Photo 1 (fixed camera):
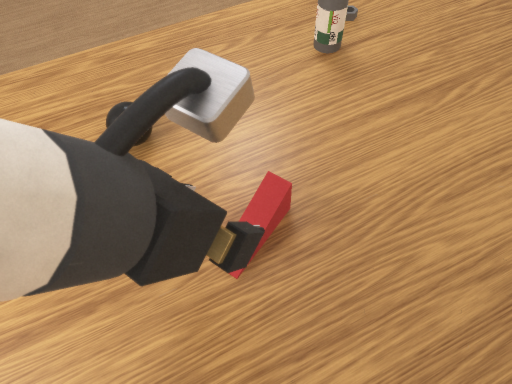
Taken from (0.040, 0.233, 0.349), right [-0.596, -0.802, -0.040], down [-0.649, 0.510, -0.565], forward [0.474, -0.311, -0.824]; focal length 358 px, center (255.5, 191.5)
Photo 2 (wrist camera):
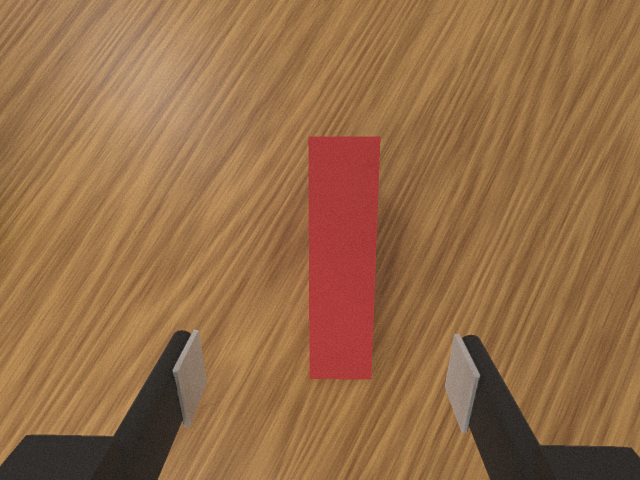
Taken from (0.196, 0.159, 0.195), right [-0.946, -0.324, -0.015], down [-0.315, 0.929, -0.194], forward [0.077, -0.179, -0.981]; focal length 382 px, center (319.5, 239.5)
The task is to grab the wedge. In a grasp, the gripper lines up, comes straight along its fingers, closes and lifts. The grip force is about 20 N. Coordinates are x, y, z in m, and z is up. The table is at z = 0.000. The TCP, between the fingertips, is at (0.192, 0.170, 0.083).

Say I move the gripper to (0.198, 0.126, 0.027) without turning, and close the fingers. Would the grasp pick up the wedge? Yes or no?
Yes
